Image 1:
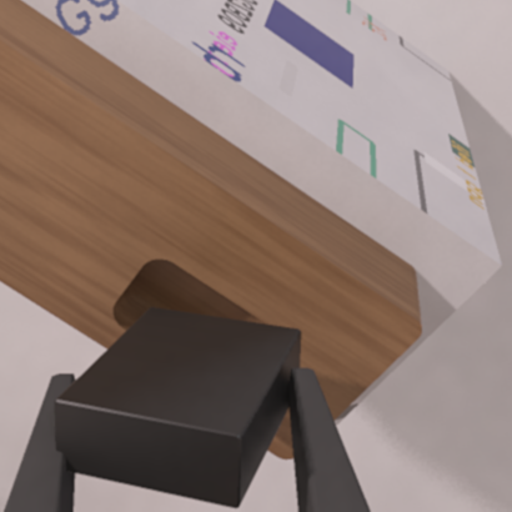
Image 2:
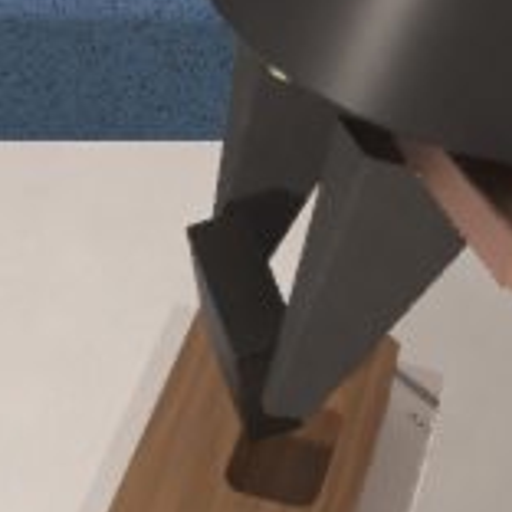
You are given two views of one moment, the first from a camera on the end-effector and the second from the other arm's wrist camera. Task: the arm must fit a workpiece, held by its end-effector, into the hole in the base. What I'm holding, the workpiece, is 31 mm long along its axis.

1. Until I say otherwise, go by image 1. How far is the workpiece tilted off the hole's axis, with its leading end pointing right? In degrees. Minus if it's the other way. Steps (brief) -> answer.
Leading end at (222, 347)
30 mm back along its center line: (147, 449)
If it were straight, that would be at (187, 490)
The difference has a component of 49.6 px left
At about 8.24 px/mm, that's 49.6 / 8.24 = 6.0 mm
Its rear end leans asin(6.0 / 30) = 12° that way, so its leading end points right
So: 12
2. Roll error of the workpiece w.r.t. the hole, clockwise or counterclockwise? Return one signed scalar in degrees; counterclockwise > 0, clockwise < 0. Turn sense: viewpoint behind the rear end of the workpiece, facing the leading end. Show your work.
Across its leading end, its midline runs from (149, 335) to (300, 359)
Matched to the hole, that would run from (162, 296) to (284, 399)
So it's rolled about 35° counterclockwise
So: 35
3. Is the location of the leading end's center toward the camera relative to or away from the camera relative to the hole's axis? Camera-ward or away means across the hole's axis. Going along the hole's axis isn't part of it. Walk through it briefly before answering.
Image 1: leading end at (222, 347), hole at (205, 333)
Image 2: leading end at (253, 375), hole at (290, 430)
Let g be the gap along the axis, d the offset away from image 1's camera, and s the offset to the right in image 1
s ≈ 3.2 mm
In image 1 it looks 1.2 mm out along the axis: 0.59 g + 0.81 d - 0.02 s = 1.2
In image 2 it looks -7.4 mm across the axis (right is positive): 0.98 d - 0.19 s = -7.4
Solving: g = 11.7 mm, d = -6.9 mm
So: Toward
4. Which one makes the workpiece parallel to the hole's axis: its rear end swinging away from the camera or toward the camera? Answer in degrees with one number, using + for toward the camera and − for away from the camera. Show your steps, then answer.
Leading end at (222, 347)
30 mm back along its center line: (147, 449)
If it were straight, that would be at (187, 490)
The difference has a component of 23.7 px toward the camera
At about 6.08 px/mm, that's 23.7 / 6.08 = 3.9 mm
Its rear end leans asin(3.9 / 30) = 7° that way, so its leading end points away from the camera
So: -7
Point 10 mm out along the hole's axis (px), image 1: (195, 370)
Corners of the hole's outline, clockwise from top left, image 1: (154, 250), (308, 351), (252, 411), (104, 316)
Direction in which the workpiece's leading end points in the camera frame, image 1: [0.34, -0.27, 0.90]
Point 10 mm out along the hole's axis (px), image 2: (295, 394)
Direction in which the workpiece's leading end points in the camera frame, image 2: [0.06, 0.47, 0.88]
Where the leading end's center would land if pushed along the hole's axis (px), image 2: (249, 417)
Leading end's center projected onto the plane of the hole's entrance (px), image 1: (232, 305)
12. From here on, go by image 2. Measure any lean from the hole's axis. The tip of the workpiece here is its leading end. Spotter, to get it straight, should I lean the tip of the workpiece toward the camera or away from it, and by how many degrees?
Toward the camera, 13°
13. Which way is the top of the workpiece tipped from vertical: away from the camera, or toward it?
toward
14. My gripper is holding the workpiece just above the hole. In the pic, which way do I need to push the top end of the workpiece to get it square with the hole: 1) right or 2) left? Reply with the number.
1
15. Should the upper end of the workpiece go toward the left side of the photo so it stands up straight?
No
